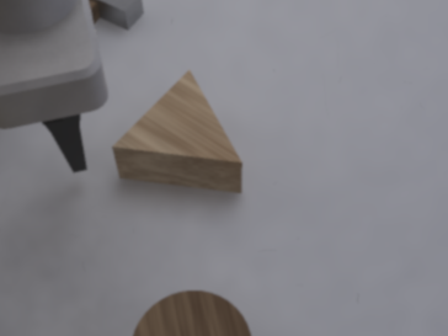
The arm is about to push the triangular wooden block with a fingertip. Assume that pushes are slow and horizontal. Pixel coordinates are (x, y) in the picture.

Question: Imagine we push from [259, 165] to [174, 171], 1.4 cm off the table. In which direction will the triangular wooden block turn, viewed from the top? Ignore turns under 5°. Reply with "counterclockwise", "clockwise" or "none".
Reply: clockwise
